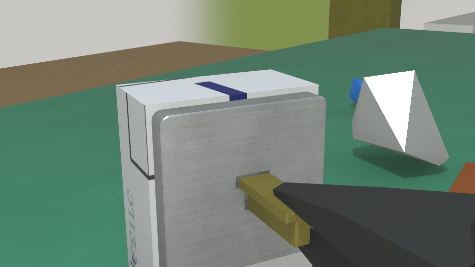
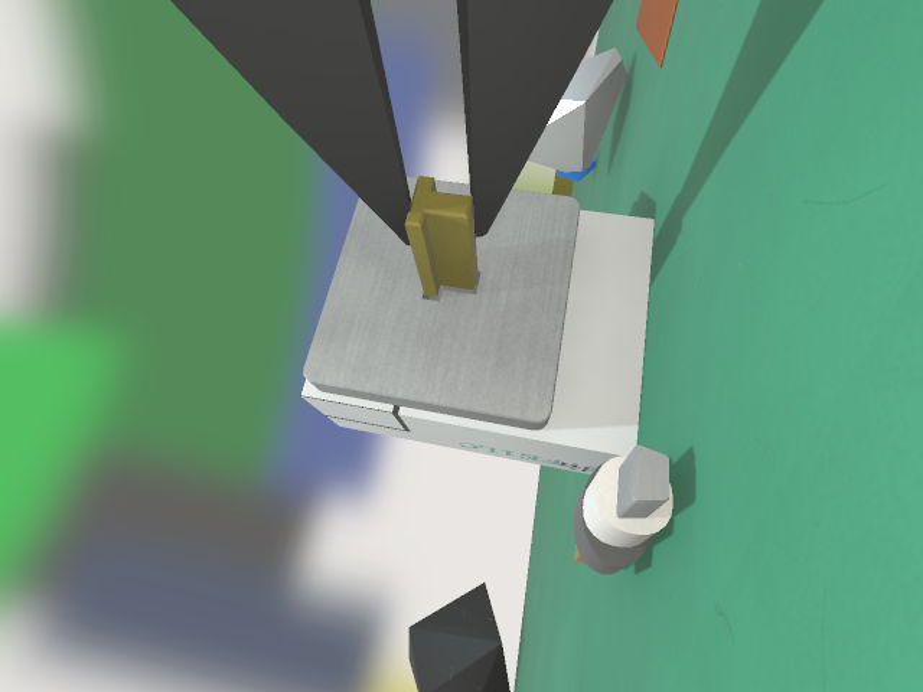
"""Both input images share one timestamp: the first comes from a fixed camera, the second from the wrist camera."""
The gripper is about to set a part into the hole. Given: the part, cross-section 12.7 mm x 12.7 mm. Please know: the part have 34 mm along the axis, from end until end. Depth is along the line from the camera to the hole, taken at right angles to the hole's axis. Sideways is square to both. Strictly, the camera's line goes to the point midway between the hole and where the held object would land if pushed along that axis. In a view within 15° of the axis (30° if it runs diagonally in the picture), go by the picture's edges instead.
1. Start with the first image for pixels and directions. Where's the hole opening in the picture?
x=252, y=191
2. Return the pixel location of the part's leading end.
x=253, y=191
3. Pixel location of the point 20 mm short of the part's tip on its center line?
x=281, y=211
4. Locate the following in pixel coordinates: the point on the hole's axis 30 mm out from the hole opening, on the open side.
x=296, y=223
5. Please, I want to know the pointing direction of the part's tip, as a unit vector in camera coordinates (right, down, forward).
[-0.44, -0.26, 0.86]
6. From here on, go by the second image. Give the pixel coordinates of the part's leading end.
x=452, y=278
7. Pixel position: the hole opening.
x=452, y=279
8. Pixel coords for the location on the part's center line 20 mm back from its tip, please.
x=446, y=237
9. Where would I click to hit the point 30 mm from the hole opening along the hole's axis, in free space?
x=441, y=213
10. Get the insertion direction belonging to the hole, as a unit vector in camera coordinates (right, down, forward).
[0.07, 0.38, 0.92]
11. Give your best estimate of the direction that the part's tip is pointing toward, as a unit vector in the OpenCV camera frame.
[0.06, 0.38, 0.92]
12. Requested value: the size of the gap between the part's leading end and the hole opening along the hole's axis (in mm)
0.2
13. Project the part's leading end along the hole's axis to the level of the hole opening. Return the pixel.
x=452, y=278
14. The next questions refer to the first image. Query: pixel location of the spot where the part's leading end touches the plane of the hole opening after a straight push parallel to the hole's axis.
x=253, y=191
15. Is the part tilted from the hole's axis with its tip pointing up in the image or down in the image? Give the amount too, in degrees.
0°
